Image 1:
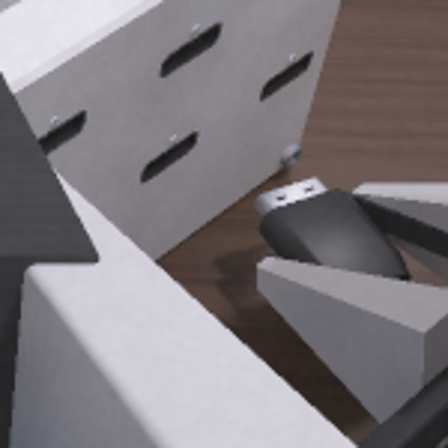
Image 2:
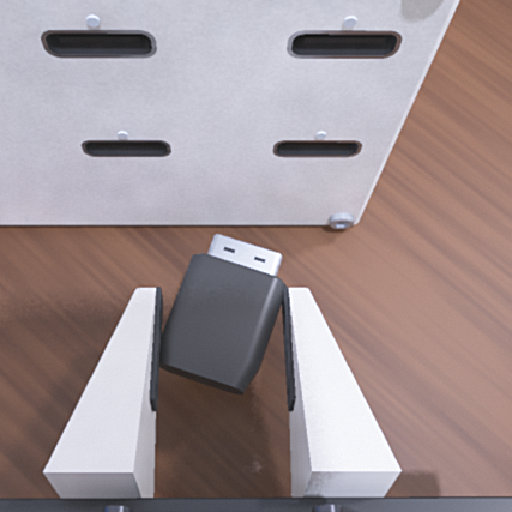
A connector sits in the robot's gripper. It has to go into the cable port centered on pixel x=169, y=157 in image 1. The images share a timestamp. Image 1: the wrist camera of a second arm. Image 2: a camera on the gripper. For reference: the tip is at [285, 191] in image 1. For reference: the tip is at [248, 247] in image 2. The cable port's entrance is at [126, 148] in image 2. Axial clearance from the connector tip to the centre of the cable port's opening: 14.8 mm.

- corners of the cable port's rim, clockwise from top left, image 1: [144, 167], [197, 130], [193, 147], [141, 183]
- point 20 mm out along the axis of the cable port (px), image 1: [243, 209]
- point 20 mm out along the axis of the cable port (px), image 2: [122, 237]
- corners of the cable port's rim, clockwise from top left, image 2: [83, 141], [166, 141], [168, 155], [88, 155]
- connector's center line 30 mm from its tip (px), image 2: [204, 370]
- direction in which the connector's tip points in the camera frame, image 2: [0.32, -0.90, 0.29]
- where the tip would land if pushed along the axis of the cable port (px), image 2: [247, 188]
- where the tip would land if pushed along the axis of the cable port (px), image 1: [233, 155]
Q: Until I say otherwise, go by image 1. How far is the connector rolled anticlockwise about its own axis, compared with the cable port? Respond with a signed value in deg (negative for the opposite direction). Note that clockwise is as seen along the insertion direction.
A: 0.0
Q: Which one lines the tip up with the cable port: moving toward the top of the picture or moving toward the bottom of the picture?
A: down
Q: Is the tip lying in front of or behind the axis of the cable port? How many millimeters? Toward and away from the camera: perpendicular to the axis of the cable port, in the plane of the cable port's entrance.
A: behind, 29 mm
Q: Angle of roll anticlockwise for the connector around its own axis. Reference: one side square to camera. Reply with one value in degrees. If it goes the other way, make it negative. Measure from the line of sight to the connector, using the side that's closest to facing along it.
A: -34.8
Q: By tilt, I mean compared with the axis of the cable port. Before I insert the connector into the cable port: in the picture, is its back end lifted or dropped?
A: Dropped
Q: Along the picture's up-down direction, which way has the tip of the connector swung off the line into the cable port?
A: Upward
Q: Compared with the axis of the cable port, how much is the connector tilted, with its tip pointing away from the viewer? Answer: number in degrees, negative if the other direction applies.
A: 13.4
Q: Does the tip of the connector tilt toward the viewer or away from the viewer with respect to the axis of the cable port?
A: away
